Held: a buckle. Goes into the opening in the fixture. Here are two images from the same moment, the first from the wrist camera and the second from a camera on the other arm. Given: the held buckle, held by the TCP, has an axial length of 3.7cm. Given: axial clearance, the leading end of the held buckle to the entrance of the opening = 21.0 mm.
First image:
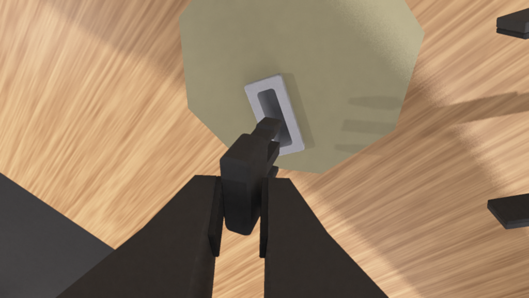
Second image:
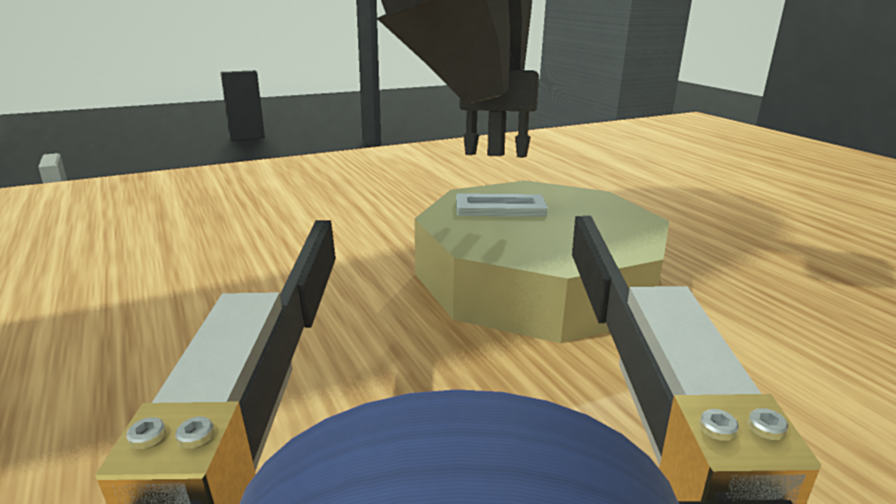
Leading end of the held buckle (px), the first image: (271, 145)
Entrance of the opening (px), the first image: (275, 119)
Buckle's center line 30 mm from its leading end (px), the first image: (243, 188)
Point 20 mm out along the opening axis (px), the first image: (269, 138)
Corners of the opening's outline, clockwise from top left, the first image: (256, 93), (273, 87), (293, 144), (276, 148)
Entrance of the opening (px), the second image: (500, 200)
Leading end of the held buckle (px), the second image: (495, 156)
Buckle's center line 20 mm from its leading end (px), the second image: (497, 110)
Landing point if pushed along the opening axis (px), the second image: (493, 200)
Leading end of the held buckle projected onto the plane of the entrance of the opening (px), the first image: (277, 125)
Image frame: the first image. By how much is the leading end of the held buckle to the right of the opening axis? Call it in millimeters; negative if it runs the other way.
1.9
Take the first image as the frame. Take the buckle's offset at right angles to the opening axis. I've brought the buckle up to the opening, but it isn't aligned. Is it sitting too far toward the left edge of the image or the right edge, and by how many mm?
The right edge, 1.9 mm
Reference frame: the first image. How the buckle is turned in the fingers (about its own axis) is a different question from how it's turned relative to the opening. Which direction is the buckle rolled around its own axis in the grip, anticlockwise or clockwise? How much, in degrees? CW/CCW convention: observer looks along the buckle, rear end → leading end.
Anticlockwise, 1 deg
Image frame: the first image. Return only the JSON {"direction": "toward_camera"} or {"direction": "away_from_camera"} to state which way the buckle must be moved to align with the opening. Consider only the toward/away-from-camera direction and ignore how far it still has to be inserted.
{"direction": "toward_camera"}
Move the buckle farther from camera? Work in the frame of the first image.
No
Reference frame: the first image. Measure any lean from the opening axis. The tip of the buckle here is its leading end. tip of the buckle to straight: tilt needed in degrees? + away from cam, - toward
+6°
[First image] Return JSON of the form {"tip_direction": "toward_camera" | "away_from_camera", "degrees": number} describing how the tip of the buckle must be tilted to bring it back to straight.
{"tip_direction": "away_from_camera", "degrees": 6}
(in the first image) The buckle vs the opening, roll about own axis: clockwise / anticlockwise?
Clockwise
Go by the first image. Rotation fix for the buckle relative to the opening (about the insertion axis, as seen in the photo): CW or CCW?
CCW
